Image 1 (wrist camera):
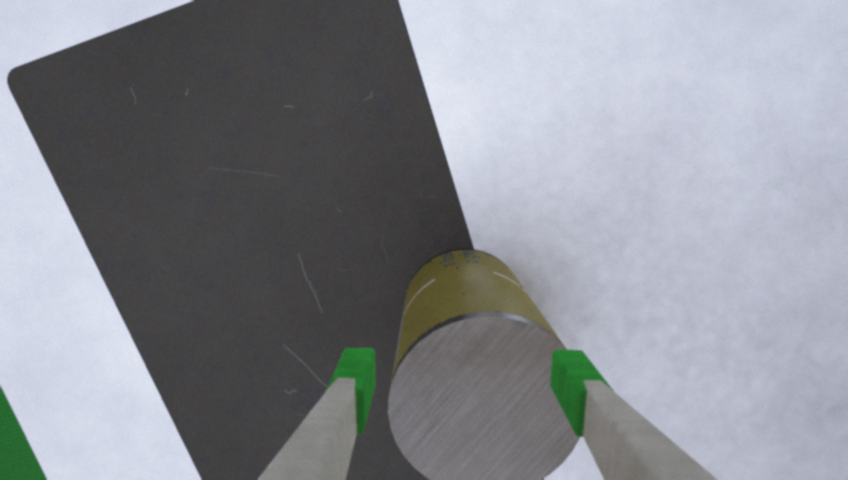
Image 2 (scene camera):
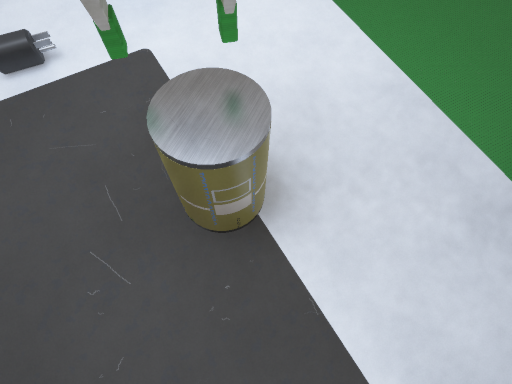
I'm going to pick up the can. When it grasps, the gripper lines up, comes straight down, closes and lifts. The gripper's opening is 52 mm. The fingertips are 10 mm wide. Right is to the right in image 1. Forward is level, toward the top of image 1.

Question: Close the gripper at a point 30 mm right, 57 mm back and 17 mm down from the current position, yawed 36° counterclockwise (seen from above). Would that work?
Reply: No.
